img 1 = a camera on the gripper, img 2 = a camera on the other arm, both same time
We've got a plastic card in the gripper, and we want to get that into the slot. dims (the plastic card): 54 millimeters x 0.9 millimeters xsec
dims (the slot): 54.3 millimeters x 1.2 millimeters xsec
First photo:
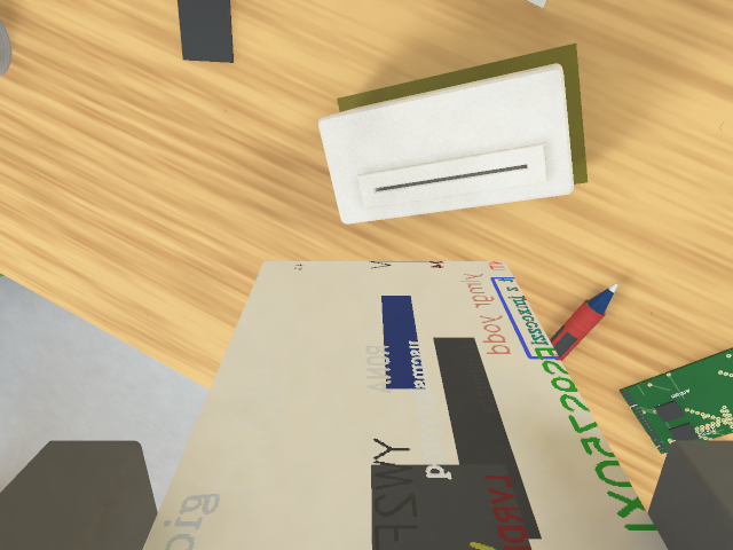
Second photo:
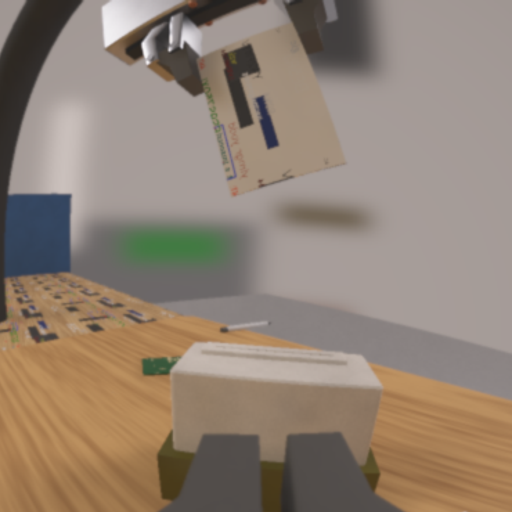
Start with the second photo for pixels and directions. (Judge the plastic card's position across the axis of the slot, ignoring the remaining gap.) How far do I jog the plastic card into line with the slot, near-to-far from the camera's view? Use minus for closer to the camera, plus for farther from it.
-2.2 mm

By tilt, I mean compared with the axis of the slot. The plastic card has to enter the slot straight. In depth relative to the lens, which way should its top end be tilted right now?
Toward the lens

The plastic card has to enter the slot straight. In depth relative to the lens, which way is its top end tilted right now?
Away from the lens

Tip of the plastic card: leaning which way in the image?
Right

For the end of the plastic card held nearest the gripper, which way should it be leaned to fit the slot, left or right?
right
